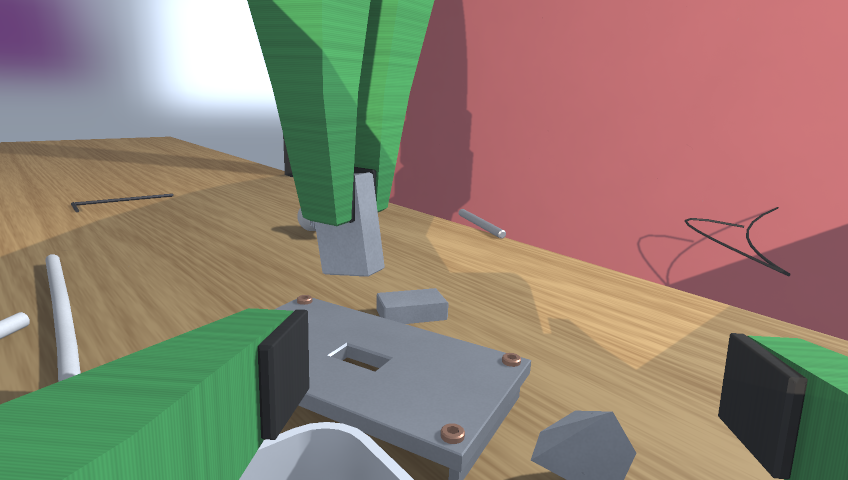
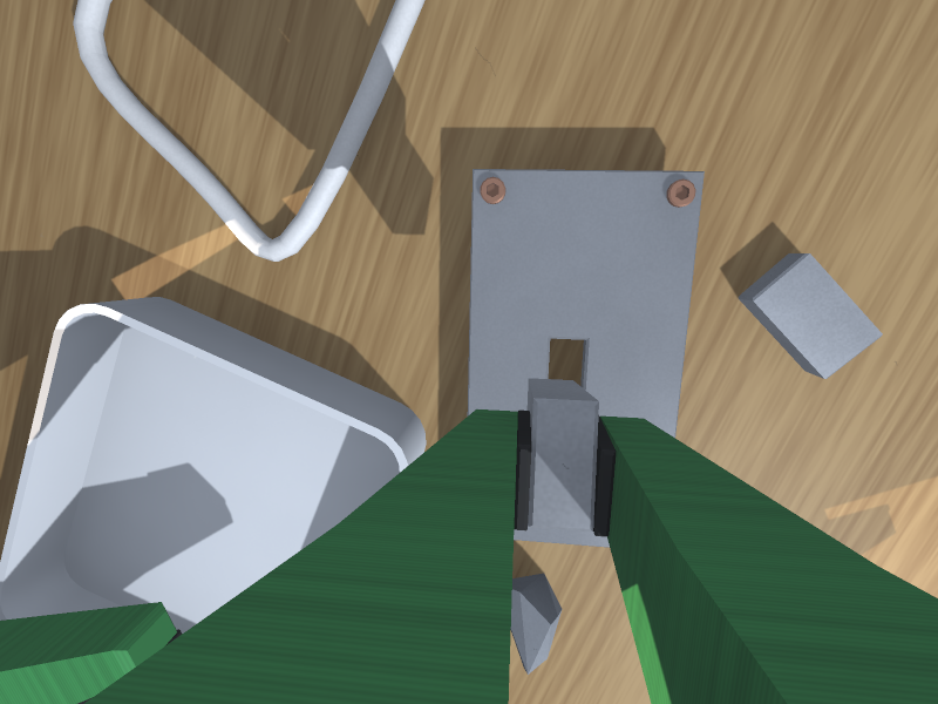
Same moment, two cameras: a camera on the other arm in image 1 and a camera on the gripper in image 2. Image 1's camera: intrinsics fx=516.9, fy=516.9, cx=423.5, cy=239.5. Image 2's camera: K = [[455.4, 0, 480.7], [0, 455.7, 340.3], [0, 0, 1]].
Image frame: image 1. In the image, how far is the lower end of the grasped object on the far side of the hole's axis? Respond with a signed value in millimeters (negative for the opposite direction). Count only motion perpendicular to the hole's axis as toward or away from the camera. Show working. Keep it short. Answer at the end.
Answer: Image 1: tip at (353, 272), hole at (360, 356)
Image 2: tip at (548, 423), hole at (566, 373)
Let g be the gap along the axis, d the offset away from image 1's camera, and s the offset to the right in image 1
s ≈ -2.1 mm
In image 1 it looks 26.2 mm out along the axis: 0.87 g + 0.49 d = 26.2
In image 2 it looks -6.9 mm across the axis (right is positive): 0.97 d + 0.23 s = -6.9
Solving: g = 33.8 mm, d = -6.6 mm
So: -6.6

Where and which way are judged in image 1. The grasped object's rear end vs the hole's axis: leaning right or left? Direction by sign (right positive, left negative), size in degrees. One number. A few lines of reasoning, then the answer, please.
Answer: Tip at (353, 272)
10 mm back along its center line: (349, 241)
If it were straight, that would be at (353, 241)
The difference has a component of 4.3 px left
At about 3.23 px/mm, that's 4.3 / 3.23 = 1.3 mm
Its rear end leans asin(1.3 / 10) = 7° that way, so its tip points right
So: -7

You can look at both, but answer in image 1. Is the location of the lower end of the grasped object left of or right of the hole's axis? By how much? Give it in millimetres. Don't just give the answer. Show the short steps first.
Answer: Tip at (353, 272), hole at (360, 356)
Gap along the axis ≈ 33.7 mm
Pushed straight in, it lands at (353, 366)
Its miss has a component of 6.3 px left
Scale that way ≈ 2.95 px/mm
Offset = 6.3 / 2.95 = 2.1 mm
So: left, 2.1 mm

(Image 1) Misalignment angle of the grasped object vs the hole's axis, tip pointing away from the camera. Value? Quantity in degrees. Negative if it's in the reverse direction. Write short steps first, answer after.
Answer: If it were straight, the grasped object would be seen about 70° from end-on
It's seen about 76° from end-on
Its rear end leans 76 - 70 = 6° away from the camera, so its tip points toward the camera
So: -6
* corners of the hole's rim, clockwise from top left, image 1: (330, 354), (347, 343), (390, 357), (374, 370)
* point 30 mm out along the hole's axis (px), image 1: (360, 275)
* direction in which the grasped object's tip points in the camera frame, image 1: [0.11, 0.97, 0.20]
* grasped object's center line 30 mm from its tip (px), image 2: (563, 464)
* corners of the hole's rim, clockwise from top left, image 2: (550, 338), (586, 340), (582, 406), (546, 405)
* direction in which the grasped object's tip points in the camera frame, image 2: [0.08, -0.01, 1.00]
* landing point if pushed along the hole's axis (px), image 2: (541, 379)
